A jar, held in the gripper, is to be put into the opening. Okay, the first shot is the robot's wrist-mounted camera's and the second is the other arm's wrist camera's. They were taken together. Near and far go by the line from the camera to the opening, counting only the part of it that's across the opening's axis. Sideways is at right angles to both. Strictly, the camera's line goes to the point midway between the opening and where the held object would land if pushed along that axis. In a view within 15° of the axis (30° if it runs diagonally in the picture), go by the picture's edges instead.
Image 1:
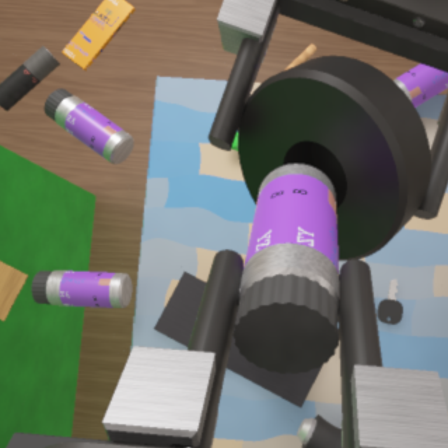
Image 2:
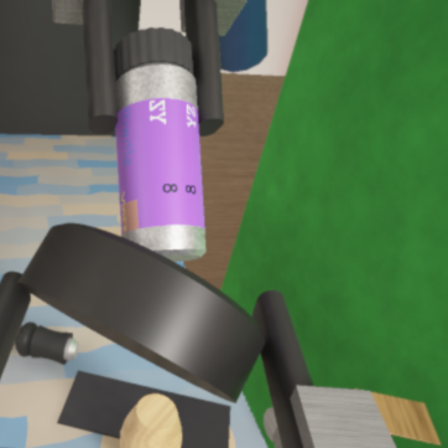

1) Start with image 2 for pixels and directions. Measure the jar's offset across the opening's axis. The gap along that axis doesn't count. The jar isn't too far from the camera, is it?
Yes, it is.
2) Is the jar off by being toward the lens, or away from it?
Away from the lens, 3.8 mm.
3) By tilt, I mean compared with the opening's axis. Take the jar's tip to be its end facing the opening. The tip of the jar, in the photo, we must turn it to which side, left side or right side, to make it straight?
left
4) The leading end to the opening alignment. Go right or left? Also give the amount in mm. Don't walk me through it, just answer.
Right, 0.3 mm
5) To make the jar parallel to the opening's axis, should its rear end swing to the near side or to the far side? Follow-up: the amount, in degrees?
Far side, 9 degrees
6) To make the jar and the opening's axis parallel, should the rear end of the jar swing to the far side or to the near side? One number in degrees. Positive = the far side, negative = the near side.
9
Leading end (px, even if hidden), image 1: (297, 196)
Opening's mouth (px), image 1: (313, 178)
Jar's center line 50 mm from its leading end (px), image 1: (291, 271)
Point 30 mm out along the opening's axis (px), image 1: (271, 208)
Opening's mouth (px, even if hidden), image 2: (152, 283)
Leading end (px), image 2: (164, 259)
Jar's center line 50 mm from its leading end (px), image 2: (156, 132)
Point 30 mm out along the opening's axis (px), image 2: (188, 217)
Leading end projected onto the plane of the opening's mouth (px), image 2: (150, 285)
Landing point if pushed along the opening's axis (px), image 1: (312, 185)
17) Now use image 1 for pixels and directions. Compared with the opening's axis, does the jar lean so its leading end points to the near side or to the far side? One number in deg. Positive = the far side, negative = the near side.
25
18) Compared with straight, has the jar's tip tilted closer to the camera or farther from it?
Farther from the camera.
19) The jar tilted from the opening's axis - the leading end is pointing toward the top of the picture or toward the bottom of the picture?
Up
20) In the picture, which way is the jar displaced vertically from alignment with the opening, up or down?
Down
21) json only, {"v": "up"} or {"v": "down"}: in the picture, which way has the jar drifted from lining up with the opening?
{"v": "down"}
